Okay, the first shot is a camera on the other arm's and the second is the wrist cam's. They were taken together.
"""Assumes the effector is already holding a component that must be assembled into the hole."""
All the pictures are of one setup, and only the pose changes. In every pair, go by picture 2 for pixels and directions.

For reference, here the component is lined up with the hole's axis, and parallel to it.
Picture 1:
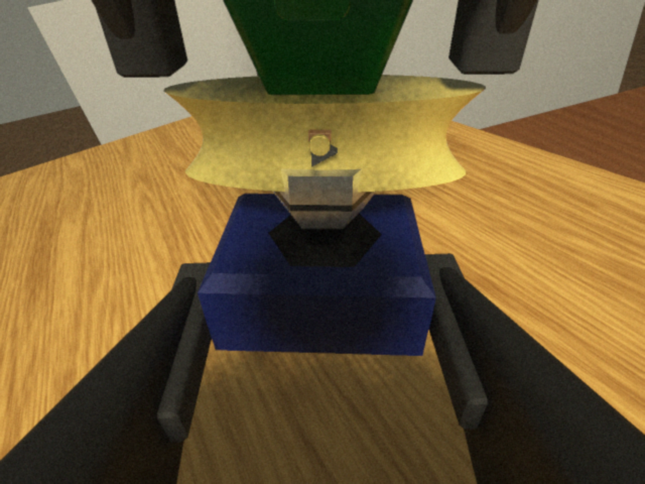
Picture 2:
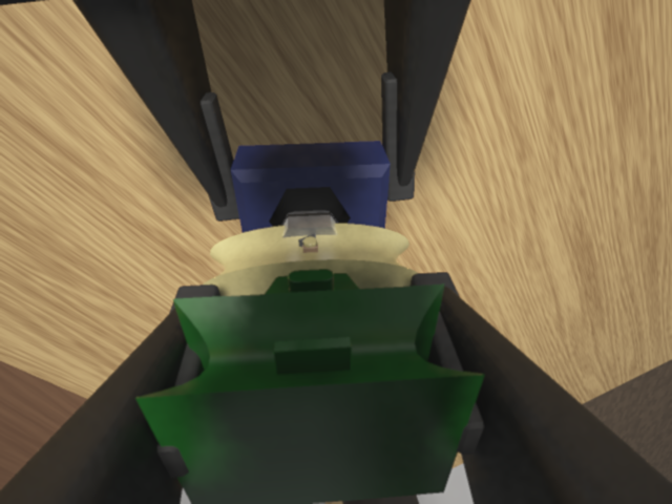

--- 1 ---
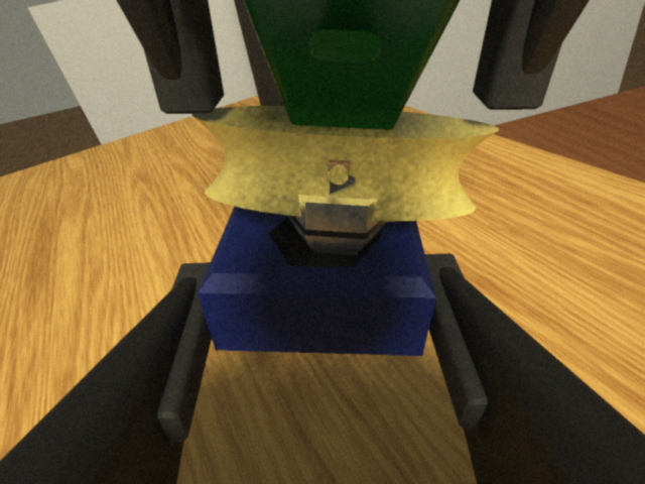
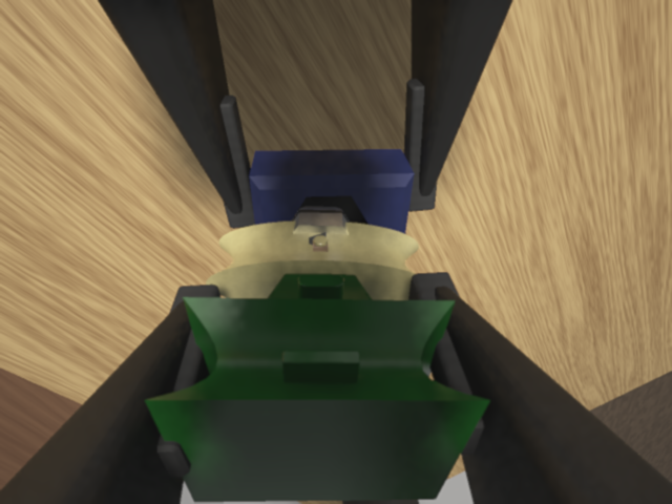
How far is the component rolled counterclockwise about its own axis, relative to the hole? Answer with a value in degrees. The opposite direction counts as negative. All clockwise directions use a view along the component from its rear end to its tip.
-2

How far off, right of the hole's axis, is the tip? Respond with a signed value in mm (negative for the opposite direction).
-1.8
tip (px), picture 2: (320, 226)
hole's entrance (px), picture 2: (328, 229)
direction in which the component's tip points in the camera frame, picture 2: [-0.03, -0.64, 0.77]
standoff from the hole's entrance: 0.6 mm

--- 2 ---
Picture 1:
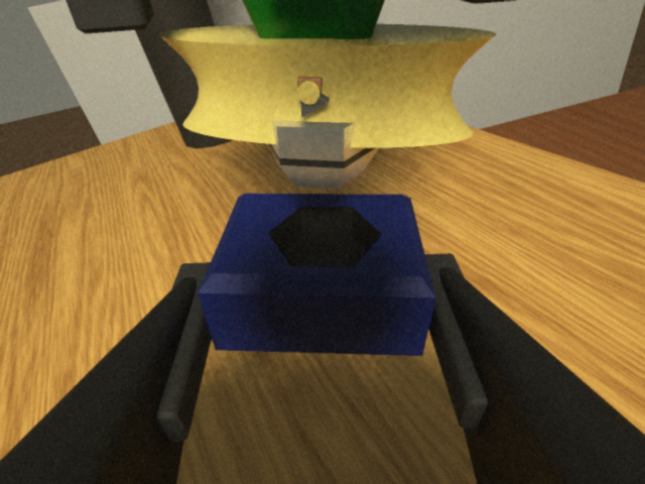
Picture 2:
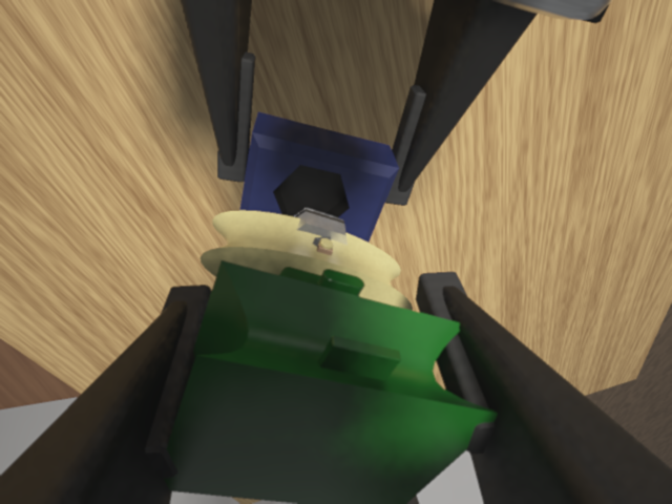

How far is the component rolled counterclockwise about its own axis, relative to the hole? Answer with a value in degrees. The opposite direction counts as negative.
-7

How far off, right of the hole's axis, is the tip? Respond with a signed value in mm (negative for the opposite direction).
-0.2
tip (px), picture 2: (311, 231)
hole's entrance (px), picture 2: (312, 200)
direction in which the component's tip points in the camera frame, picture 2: [-0.07, -0.59, 0.80]
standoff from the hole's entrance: 11.0 mm

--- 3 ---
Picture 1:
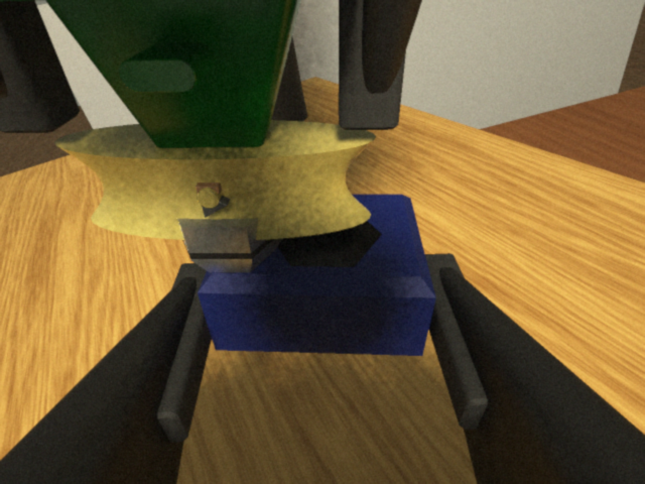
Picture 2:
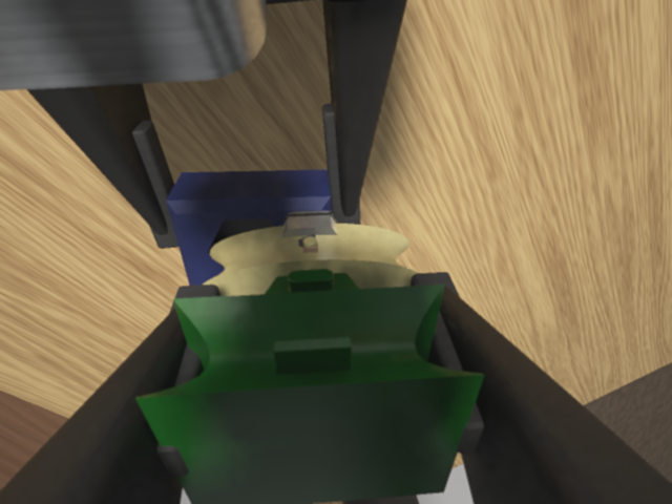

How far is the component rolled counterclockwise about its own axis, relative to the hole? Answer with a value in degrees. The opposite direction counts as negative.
1

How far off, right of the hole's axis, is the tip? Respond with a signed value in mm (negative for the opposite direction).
13.1
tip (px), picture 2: (310, 231)
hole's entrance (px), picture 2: (250, 250)
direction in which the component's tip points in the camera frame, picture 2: [-0.07, -0.59, 0.80]
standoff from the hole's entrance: 0.2 mm
